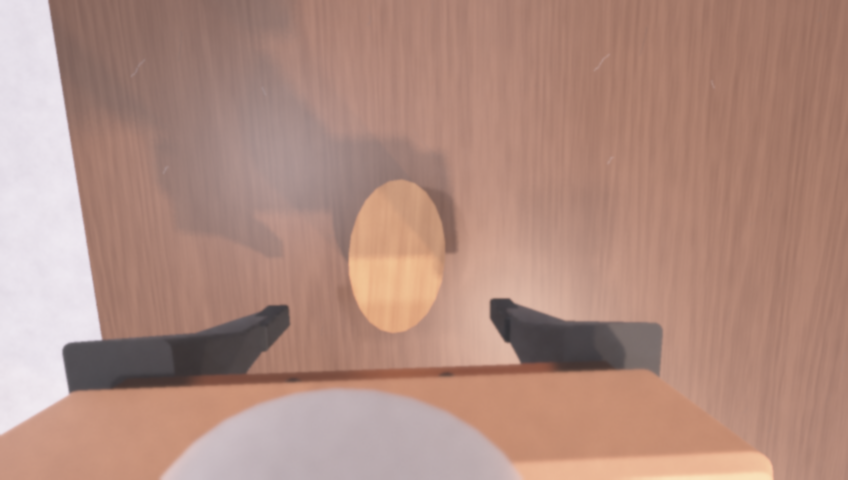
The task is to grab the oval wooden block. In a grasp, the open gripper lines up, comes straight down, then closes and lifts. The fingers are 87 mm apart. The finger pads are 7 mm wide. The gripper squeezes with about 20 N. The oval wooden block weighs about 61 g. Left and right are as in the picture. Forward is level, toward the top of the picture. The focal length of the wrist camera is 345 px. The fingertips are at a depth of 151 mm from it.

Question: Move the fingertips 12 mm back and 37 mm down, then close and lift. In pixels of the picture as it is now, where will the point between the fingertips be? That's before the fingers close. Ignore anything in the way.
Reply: [394, 310]

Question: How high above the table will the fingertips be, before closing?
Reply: 13 mm

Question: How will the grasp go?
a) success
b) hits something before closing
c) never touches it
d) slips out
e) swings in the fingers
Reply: d
